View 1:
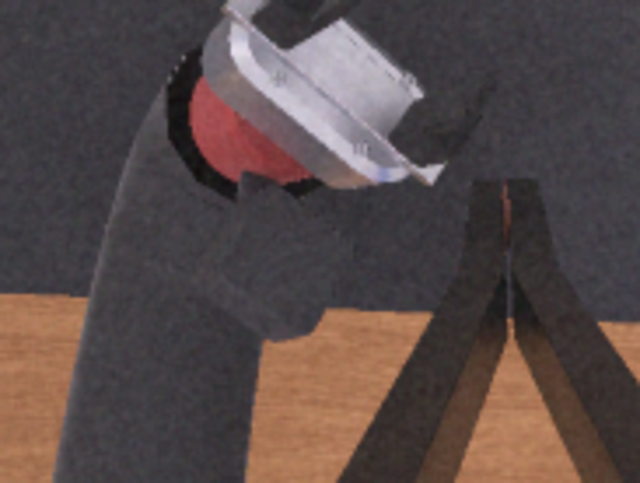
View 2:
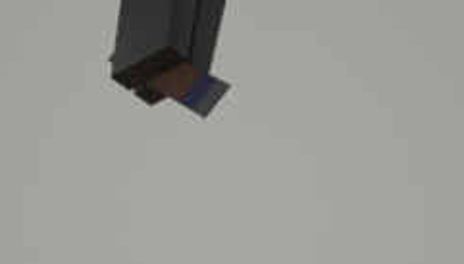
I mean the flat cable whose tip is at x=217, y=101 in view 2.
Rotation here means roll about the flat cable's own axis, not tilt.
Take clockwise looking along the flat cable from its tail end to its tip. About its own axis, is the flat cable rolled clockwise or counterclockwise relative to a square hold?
counterclockwise
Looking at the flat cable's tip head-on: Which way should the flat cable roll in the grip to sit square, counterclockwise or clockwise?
counterclockwise
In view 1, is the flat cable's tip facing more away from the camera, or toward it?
away
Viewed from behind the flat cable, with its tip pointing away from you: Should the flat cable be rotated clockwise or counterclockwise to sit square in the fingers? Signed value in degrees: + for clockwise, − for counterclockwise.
5
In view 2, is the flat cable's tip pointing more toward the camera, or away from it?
toward
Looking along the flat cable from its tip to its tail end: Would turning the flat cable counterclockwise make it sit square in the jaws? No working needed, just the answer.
yes
